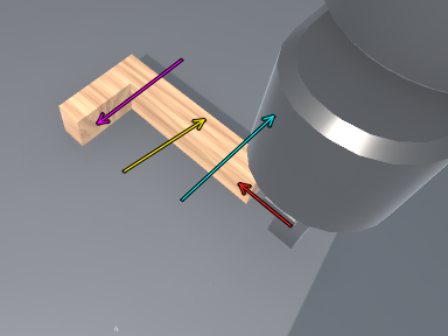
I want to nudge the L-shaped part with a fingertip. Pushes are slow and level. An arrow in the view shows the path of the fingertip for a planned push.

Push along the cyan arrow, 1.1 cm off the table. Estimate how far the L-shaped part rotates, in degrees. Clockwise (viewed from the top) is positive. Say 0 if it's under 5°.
-45
